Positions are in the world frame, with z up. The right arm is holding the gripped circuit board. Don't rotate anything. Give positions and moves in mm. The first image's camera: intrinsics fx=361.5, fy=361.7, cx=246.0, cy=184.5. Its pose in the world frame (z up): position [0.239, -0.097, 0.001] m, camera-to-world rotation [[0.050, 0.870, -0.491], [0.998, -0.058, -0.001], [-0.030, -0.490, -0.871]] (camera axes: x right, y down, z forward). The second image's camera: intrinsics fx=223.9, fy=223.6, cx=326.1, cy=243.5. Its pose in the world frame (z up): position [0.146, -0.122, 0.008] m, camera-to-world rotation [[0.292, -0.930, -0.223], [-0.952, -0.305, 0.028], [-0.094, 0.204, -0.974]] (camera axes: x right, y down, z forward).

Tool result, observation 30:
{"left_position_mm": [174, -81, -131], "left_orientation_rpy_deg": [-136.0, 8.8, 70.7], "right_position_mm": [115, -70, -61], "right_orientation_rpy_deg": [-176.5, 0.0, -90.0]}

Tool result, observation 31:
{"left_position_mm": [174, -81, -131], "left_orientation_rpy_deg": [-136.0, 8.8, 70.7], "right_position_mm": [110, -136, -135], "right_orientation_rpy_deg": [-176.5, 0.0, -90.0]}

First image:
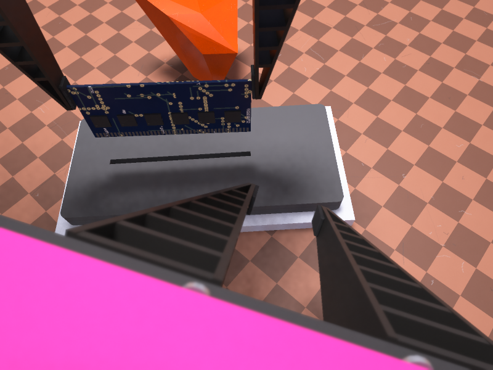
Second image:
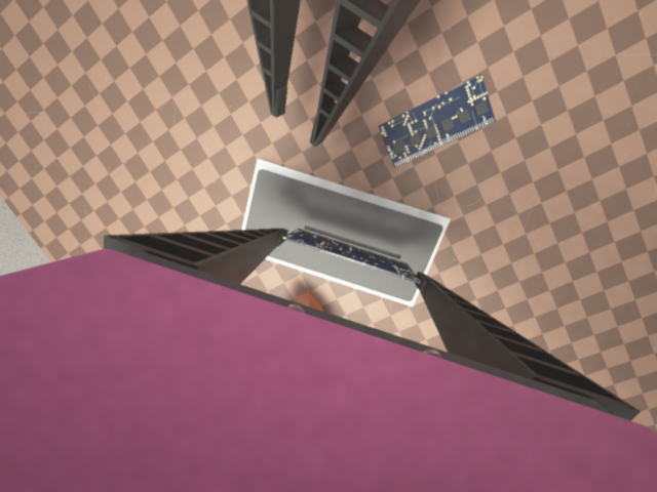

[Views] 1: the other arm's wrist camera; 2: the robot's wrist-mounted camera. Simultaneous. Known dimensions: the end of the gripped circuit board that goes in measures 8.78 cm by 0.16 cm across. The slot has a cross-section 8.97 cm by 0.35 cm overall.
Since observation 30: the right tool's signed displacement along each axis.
[-5, -66, -74]
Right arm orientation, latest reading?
[-176.5, 0.0, -90.0]
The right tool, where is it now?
[110, -136, -135]
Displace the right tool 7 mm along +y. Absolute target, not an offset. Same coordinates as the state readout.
[110, -129, -135]
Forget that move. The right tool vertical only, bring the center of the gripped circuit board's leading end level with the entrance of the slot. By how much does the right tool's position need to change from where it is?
[0, 0, -27]
